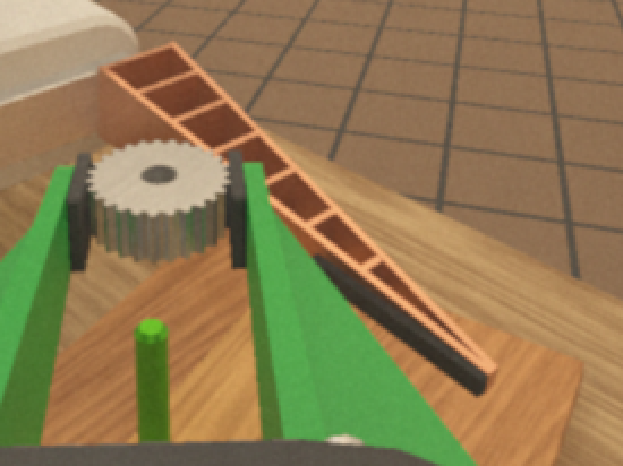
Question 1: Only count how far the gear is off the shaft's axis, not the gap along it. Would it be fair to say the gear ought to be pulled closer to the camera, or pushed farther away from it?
pulled

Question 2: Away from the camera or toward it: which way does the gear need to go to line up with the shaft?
toward

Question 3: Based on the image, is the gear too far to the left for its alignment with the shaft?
No
